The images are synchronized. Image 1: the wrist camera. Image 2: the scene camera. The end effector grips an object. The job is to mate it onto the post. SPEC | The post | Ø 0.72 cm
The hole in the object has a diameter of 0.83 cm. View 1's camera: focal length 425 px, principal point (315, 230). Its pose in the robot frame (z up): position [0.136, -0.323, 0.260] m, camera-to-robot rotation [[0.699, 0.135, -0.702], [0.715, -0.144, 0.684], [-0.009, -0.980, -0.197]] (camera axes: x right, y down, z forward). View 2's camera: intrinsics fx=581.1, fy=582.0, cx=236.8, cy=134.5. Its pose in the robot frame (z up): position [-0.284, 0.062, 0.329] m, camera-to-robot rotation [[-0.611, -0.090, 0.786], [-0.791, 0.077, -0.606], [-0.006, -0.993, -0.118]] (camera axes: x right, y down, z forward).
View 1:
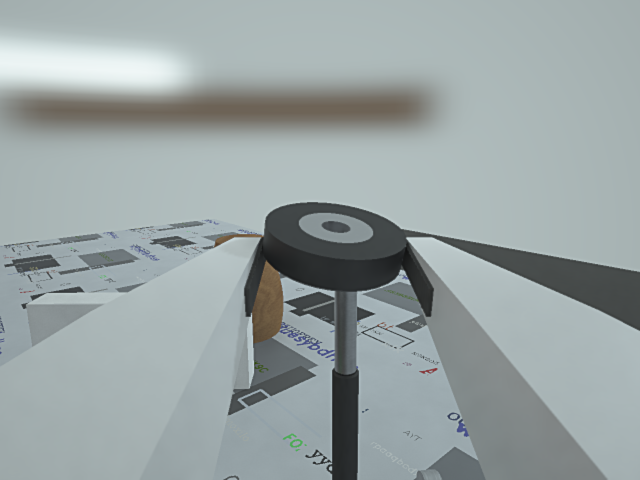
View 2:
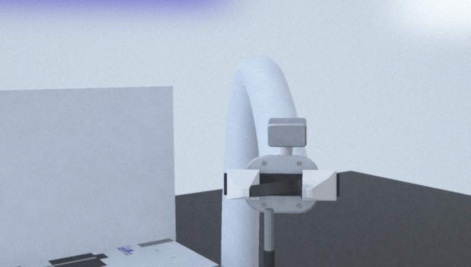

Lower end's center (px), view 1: (331, 256)
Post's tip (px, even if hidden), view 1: (346, 275)
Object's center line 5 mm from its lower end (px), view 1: (333, 241)
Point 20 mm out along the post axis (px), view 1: (346, 212)
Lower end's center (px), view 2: (276, 194)
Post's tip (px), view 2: (269, 209)
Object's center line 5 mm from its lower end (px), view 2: (275, 188)
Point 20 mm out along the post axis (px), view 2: (269, 183)
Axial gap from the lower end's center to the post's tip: 9.0 mm
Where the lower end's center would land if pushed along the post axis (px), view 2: (276, 205)
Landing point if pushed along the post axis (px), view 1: (331, 286)

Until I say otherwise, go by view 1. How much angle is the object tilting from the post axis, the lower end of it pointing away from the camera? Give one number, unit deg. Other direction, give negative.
11.1

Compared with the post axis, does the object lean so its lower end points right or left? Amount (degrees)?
8.2° left

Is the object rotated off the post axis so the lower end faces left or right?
Left

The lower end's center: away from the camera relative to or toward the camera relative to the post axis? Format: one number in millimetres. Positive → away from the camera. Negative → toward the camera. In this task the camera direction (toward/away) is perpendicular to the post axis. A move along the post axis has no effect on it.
-11.5

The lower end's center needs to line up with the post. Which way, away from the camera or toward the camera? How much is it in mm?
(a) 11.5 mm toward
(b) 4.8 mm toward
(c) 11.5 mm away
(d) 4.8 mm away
c

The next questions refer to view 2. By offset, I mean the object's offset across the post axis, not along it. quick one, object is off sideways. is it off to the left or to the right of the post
to the right

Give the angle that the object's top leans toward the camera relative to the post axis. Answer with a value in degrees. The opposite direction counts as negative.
-12.0

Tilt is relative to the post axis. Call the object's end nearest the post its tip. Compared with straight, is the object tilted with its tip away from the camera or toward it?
It's tilted with its tip toward the camera.
